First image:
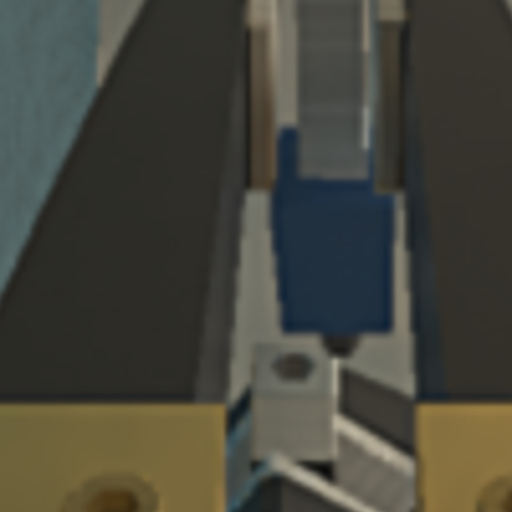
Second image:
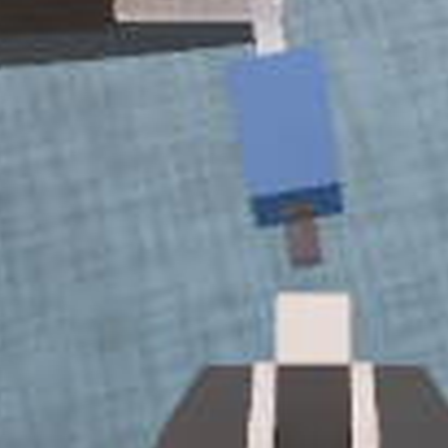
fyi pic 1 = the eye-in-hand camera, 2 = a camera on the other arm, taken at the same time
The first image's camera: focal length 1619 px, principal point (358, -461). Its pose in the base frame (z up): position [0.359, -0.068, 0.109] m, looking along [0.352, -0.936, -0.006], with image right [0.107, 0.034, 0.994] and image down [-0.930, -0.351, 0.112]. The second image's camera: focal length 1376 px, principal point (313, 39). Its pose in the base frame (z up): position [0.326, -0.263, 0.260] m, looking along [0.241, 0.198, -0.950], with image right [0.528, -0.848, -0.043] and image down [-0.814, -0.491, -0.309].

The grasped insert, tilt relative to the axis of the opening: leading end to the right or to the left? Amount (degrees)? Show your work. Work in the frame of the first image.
Leading end at (340, 344)
30 mm back along its center line: (332, 96)
If it were straight, that would be at (344, 65)
The difference has a component of 12.3 px to the left
At about 10.7 px/mm, that's 12.3 / 10.7 = 1.1 mm
Its rear end leans asin(1.1 / 30) = 2° that way, so its leading end points to the right
Final answer: right, 2°
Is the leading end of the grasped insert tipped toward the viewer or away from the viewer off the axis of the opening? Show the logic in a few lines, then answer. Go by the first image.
Leading end at (340, 344)
30 mm back along its center line: (332, 96)
If it were straight, that would be at (344, 65)
The difference has a component of 26.9 px toward the viewer
At about 5.63 px/mm, that's 26.9 / 5.63 = 4.8 mm
Its rear end leans asin(4.8 / 30) = 9° that way, so its leading end points away from the viewer
Final answer: away
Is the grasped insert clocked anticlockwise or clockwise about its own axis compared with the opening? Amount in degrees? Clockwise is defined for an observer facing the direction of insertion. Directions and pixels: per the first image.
Unclear from this view: probably between 9° clockwise and 21° anticlockwise. A closer look or another angle would help.
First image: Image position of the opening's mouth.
(293, 366)
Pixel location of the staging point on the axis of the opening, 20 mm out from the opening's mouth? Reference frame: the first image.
(294, 184)
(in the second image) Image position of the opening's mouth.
(313, 301)
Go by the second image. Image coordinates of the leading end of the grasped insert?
(306, 263)
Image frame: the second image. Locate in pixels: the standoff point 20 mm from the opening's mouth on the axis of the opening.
(313, 125)
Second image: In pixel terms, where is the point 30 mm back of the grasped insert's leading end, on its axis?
(265, 11)
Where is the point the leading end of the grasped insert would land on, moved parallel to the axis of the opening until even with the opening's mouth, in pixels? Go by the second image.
(306, 291)
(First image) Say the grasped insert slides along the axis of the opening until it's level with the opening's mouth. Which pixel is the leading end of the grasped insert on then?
(340, 371)
